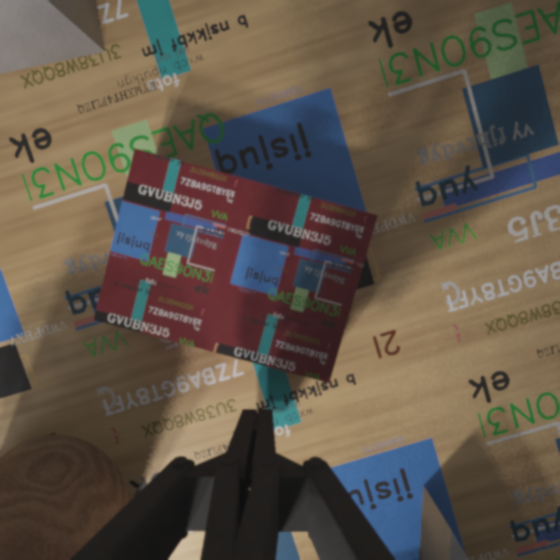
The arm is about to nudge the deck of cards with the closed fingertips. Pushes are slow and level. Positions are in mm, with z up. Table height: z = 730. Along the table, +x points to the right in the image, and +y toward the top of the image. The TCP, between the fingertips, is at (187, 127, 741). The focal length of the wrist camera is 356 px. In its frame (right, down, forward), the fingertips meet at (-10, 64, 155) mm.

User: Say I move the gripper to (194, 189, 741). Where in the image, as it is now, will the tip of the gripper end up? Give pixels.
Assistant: (273, 284)

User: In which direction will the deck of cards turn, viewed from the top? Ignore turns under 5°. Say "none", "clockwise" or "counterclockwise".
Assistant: counterclockwise

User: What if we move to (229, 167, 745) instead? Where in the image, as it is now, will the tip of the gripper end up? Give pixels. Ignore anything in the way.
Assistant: (358, 338)

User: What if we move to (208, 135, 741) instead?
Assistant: (306, 409)
